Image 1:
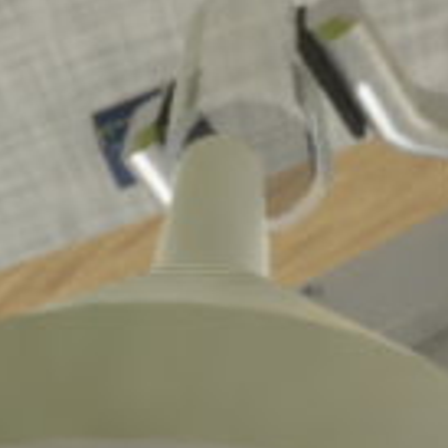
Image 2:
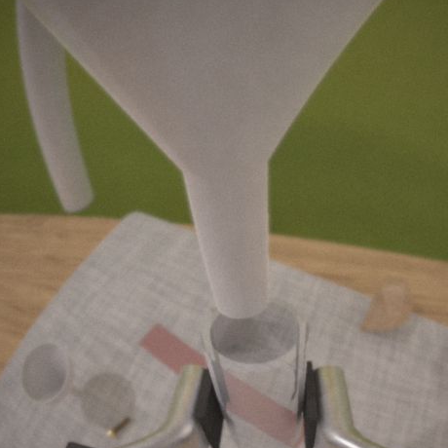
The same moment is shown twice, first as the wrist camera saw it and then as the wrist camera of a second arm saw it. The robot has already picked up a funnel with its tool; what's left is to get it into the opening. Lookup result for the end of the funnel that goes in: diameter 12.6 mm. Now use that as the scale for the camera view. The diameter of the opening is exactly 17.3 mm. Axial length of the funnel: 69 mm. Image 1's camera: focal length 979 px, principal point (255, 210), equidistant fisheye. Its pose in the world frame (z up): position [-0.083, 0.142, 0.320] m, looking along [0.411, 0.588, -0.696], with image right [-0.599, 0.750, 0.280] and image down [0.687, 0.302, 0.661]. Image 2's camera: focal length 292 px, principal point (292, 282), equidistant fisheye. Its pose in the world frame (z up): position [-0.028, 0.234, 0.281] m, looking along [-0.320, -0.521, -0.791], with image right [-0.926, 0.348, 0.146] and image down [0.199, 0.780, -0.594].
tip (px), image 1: (219, 172)
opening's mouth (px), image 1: (248, 163)
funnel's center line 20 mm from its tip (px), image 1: (211, 275)
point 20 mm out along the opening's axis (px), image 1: (248, 254)
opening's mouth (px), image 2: (254, 329)
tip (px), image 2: (242, 300)
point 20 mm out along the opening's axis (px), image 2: (247, 231)
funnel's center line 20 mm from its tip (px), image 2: (228, 198)
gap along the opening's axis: 4.6 mm
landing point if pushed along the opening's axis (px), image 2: (244, 318)
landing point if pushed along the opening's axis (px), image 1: (220, 154)

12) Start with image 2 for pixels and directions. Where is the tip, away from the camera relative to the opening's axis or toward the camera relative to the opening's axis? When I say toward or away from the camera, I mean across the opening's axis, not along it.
away

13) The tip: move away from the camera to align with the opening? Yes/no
no

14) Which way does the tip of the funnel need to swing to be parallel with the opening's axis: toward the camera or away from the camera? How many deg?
toward, 1°
